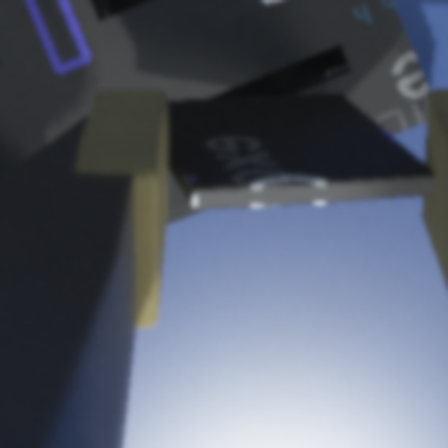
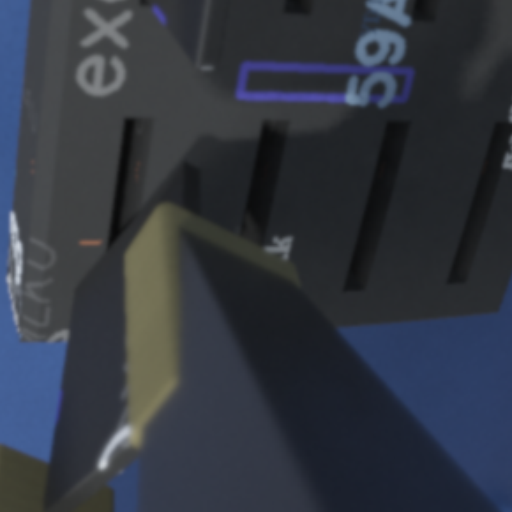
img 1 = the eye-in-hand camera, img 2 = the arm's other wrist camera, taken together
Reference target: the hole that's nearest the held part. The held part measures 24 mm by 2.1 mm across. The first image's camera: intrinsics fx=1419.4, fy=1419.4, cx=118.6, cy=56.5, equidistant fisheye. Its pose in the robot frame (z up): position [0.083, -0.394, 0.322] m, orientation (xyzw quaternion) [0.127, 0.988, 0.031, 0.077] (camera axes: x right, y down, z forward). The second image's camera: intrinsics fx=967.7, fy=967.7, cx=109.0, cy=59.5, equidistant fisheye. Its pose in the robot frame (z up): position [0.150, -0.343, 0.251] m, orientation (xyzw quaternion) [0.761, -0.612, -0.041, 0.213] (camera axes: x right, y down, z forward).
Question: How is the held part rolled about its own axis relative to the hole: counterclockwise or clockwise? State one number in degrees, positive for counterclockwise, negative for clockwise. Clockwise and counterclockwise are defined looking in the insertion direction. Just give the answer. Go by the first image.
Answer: -22.9
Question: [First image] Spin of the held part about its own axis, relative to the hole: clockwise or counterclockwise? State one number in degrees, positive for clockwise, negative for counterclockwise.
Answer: 22.9
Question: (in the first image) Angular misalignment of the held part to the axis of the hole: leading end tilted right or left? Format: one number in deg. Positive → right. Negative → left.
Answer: -17.2
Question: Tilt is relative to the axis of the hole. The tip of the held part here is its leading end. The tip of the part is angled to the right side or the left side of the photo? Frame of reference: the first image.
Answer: It is angled to the left side.
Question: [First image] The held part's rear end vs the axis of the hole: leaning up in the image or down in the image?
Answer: down
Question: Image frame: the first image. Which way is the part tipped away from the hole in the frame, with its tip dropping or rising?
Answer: rising
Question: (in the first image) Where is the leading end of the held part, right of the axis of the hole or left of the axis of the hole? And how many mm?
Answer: left, 0.5 mm
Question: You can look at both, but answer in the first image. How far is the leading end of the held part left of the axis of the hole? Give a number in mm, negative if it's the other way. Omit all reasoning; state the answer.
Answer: 0.5
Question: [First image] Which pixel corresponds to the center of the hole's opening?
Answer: (246, 98)
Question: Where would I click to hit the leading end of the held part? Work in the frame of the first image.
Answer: (240, 105)
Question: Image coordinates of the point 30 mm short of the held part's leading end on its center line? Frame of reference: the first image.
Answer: (314, 187)
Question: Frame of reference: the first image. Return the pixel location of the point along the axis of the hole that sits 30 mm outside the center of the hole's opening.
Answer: (228, 132)
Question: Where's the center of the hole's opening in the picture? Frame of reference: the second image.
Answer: (125, 214)
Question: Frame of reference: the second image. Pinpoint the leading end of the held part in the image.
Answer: (134, 231)
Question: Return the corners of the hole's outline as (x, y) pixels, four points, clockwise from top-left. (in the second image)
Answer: (124, 117), (154, 117), (126, 301), (99, 302)
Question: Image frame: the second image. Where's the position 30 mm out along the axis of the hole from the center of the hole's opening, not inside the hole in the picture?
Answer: (194, 379)
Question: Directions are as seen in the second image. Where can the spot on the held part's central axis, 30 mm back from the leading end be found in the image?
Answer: (113, 451)
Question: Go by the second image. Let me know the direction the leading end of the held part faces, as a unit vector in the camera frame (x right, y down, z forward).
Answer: [0.08, -0.54, 0.84]
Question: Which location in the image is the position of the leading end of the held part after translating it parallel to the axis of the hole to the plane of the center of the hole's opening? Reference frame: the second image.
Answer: (125, 211)
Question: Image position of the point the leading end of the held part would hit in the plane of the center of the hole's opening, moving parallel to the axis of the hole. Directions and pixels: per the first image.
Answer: (242, 100)
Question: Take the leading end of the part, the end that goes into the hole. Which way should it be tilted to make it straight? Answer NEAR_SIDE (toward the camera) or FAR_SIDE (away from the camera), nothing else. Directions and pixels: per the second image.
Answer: FAR_SIDE
